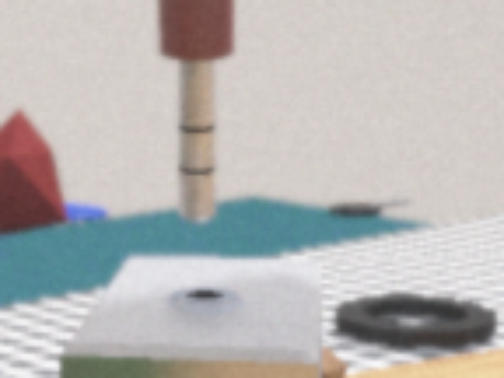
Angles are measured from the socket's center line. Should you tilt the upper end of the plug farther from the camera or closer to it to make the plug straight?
farther

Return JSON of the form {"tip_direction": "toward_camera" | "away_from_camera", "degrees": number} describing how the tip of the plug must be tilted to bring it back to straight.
{"tip_direction": "toward_camera", "degrees": 12}

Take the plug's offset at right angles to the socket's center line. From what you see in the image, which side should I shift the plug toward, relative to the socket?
The right
